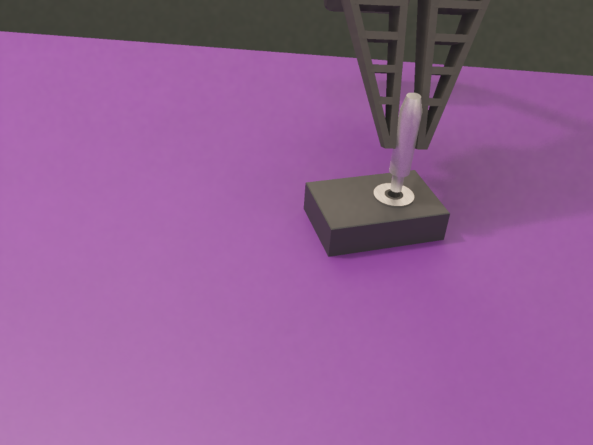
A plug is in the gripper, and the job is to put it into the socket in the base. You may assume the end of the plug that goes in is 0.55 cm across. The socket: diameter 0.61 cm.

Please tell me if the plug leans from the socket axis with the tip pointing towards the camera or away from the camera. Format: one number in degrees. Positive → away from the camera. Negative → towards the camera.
2

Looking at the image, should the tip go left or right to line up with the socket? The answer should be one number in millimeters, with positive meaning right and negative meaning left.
-0.5

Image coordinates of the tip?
[395, 190]

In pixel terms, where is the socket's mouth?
[393, 194]

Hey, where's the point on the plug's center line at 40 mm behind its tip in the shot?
[410, 116]

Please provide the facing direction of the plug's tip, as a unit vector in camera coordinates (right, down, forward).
[-0.06, 0.78, 0.63]

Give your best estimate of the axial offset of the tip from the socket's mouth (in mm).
2.1 mm

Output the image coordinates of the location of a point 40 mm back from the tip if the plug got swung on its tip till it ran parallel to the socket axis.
[409, 114]

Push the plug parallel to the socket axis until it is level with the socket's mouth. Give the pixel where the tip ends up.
[395, 193]
